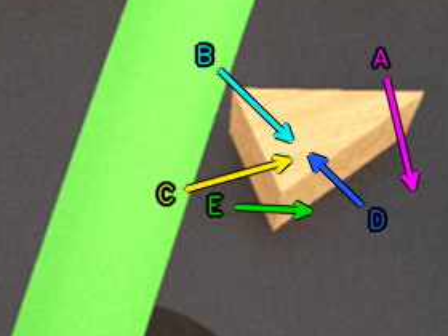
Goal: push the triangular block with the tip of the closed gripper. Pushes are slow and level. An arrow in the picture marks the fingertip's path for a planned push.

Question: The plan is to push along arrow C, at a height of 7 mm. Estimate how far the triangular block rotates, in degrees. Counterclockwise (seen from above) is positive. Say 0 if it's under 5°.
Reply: 0
